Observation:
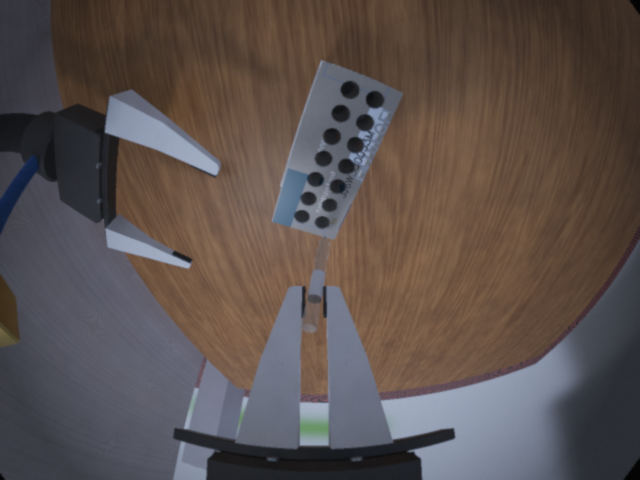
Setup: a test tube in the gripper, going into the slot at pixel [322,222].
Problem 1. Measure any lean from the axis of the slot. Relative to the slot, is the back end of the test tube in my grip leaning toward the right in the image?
No
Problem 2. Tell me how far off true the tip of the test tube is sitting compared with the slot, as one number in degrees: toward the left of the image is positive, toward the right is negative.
-5°
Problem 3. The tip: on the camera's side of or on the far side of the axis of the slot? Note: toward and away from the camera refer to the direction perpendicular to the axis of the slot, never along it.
far side
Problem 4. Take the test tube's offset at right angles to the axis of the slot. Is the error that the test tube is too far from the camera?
Yes
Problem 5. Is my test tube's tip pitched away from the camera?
Yes.
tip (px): (325, 237)
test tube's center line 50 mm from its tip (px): (316, 286)
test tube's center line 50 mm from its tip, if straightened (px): (324, 288)
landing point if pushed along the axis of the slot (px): (325, 231)
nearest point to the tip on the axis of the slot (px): (322, 228)
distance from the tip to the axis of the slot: 8.8 mm
